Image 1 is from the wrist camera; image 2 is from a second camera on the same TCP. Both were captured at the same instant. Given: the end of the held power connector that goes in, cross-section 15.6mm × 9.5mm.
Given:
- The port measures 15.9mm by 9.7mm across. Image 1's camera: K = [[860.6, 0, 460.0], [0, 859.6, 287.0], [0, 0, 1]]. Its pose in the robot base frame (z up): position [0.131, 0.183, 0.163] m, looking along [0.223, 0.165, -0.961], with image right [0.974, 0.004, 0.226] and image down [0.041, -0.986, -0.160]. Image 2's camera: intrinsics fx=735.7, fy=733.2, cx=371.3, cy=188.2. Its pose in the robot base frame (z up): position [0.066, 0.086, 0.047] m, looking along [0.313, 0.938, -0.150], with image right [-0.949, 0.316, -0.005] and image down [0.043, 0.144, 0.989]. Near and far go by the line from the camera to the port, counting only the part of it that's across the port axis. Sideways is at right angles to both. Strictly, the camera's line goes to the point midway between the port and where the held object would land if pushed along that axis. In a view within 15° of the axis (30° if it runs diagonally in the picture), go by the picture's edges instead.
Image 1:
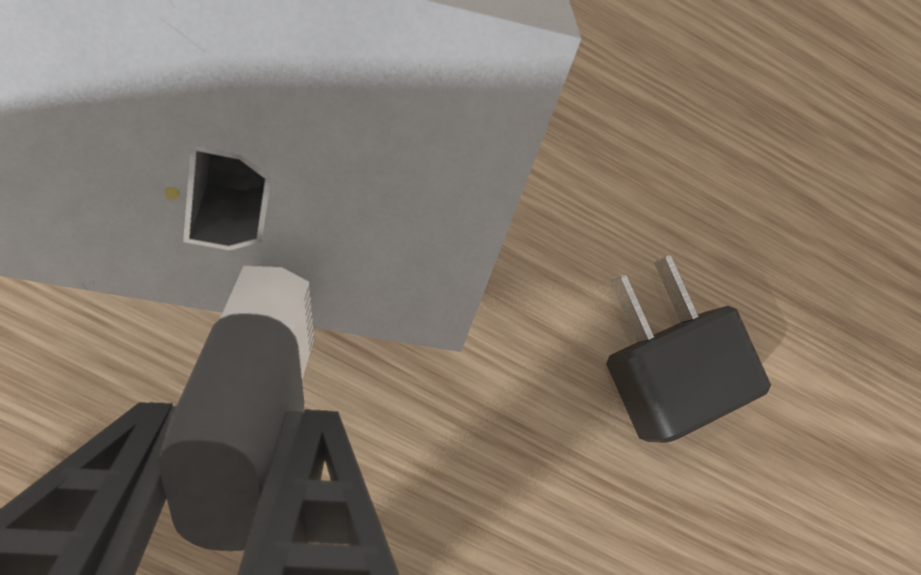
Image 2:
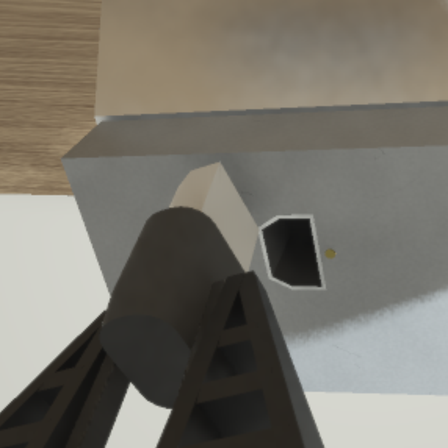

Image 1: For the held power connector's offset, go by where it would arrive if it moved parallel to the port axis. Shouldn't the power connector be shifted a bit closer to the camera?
Yes
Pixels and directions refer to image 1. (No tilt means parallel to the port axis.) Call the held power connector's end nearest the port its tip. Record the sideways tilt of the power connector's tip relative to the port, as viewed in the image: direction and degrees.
Right, 6°
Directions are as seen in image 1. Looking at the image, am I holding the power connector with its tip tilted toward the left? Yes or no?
No
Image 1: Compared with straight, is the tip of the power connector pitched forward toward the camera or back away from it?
The tip is pitched back away from the camera.
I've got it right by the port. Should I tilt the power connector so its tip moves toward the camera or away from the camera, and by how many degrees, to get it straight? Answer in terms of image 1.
Tip toward the camera, 5°
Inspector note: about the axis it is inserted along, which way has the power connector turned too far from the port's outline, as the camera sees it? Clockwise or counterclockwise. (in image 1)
counterclockwise
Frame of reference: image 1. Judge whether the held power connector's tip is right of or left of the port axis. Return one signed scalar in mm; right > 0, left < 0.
11.0
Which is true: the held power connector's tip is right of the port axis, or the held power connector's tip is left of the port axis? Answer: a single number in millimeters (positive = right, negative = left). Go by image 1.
11.0
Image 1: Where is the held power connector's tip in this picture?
[280, 308]
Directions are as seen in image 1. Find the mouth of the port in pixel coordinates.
[227, 202]
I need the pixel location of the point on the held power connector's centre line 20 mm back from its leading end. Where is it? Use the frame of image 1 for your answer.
[249, 397]
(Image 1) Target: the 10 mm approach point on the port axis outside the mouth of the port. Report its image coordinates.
[214, 246]
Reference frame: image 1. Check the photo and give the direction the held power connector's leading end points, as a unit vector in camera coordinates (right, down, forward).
[0.04, -0.57, 0.82]
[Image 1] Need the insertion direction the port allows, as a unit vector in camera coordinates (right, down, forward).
[-0.03, -0.66, 0.75]
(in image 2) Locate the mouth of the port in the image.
[291, 253]
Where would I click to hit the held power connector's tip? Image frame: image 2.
[216, 203]
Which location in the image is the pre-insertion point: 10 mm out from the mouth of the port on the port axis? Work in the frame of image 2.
[278, 285]
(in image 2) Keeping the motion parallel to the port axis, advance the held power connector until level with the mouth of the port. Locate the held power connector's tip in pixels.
[225, 189]
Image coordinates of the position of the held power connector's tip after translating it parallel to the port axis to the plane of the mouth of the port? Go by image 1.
[284, 288]
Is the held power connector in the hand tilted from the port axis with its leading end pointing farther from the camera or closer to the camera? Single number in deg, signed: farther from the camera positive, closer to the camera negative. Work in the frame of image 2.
-1
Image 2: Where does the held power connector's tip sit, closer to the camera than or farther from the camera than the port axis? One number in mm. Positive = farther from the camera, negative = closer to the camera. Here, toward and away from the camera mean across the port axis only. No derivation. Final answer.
-6.5
